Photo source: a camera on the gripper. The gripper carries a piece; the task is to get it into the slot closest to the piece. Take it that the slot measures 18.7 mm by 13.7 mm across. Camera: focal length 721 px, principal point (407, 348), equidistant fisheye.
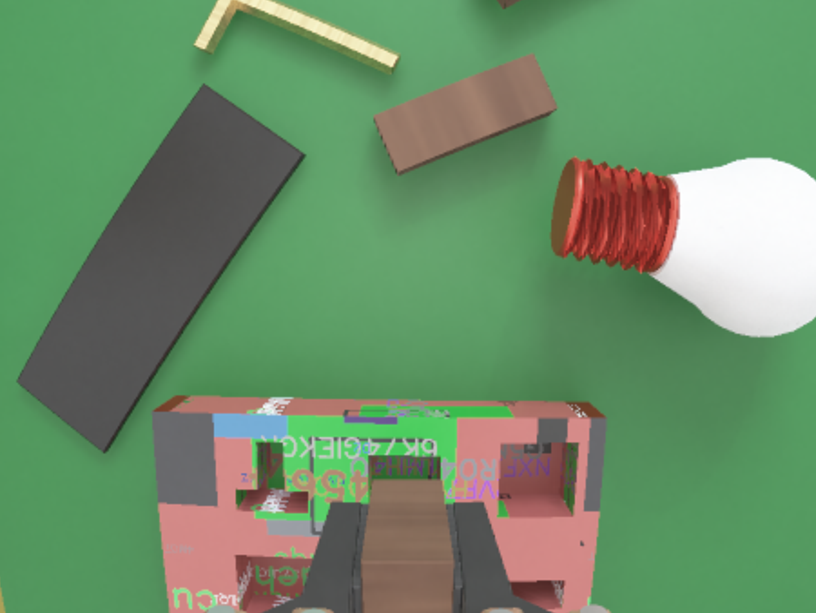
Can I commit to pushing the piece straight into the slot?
Yes. It's lined up and straight, so slide it straight in.

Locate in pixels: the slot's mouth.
(404, 480)

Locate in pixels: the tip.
(407, 501)

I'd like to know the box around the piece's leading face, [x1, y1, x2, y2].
[372, 479, 442, 523]

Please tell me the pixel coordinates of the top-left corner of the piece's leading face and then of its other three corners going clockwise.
(372, 479), (442, 479), (441, 523), (373, 523)

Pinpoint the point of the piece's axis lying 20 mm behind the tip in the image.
(407, 534)

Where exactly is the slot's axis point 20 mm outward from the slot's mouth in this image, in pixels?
(404, 508)

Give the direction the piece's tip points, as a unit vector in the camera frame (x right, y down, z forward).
[0.00, -0.14, 0.99]

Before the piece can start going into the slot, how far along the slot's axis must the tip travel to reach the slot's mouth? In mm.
16.2 mm

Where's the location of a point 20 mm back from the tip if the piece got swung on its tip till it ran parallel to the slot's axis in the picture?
(407, 534)

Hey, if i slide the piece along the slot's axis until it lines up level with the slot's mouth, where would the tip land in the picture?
(407, 480)

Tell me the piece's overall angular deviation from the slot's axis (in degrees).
0°
